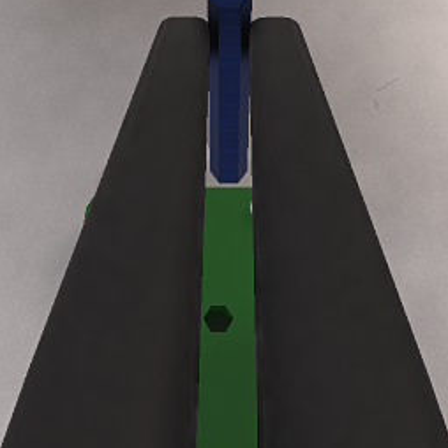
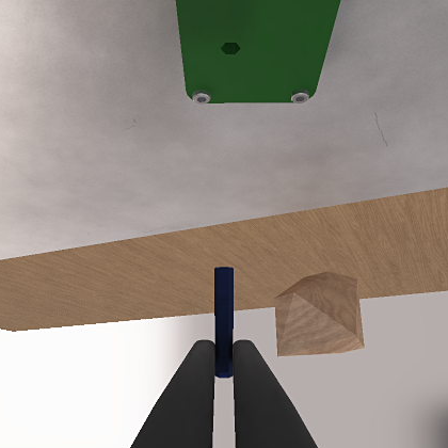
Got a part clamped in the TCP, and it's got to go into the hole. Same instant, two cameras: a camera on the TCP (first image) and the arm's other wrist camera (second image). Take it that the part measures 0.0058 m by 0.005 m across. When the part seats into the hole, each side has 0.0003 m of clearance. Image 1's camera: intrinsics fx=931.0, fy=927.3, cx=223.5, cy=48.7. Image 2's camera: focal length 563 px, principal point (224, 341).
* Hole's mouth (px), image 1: (218, 318)
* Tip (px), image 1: (228, 172)
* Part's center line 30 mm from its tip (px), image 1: (229, 18)
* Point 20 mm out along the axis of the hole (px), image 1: (216, 290)
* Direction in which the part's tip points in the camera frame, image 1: [0.00, 0.76, 0.65]
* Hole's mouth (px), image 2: (230, 48)
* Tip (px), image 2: (224, 267)
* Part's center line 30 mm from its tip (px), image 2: (224, 363)
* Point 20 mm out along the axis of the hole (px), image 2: (231, 106)
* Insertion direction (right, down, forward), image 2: [-0.01, -0.99, 0.15]
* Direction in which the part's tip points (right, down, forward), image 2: [0.00, -0.99, -0.16]
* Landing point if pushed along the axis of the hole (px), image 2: (222, 54)
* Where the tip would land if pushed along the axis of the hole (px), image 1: (230, 305)

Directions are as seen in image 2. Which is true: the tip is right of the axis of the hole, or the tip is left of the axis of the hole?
Left

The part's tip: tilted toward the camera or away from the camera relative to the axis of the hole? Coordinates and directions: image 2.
Toward

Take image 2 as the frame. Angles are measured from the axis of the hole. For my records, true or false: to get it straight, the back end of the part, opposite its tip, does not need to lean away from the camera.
True

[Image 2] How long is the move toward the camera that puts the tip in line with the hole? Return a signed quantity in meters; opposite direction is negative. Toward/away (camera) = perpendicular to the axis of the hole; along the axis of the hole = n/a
0.0028

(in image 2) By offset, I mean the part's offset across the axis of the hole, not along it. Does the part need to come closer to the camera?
Yes.
